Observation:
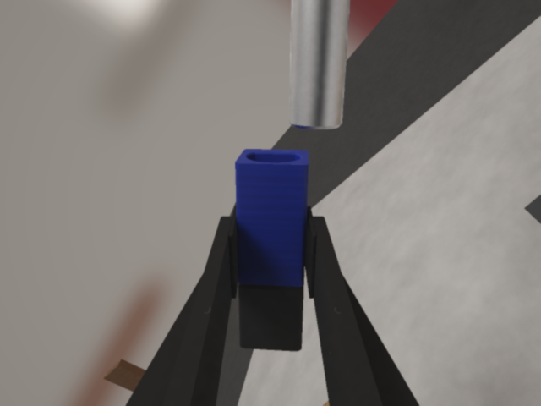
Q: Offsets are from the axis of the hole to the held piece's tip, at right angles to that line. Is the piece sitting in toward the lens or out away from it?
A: in
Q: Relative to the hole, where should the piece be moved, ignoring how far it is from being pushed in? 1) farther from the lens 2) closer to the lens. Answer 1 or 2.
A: 1
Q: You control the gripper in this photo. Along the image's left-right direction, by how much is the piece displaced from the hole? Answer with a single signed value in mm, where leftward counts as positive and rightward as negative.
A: -13 mm
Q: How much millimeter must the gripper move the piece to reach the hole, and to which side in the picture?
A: 13 mm to the left
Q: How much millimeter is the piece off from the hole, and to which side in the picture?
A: 13 mm to the right
